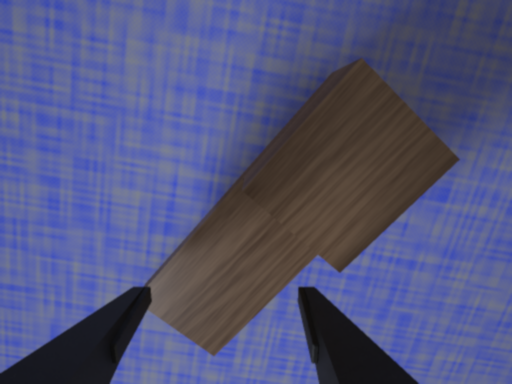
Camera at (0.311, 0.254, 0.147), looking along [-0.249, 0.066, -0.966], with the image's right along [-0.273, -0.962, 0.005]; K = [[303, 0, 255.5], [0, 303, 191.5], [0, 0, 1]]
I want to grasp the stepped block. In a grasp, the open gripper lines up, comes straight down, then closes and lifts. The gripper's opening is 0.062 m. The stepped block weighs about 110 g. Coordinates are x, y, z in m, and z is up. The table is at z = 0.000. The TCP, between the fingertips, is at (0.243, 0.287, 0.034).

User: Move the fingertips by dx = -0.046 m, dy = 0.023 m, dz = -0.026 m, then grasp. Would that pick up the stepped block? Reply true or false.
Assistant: false

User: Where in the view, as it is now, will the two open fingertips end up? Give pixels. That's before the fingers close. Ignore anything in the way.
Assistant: (157, 347) and (270, 347)

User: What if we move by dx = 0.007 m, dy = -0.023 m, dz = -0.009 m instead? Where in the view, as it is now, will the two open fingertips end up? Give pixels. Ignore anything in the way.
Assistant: (202, 256) and (342, 256)

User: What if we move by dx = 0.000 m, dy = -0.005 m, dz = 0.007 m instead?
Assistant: (158, 300) and (312, 300)
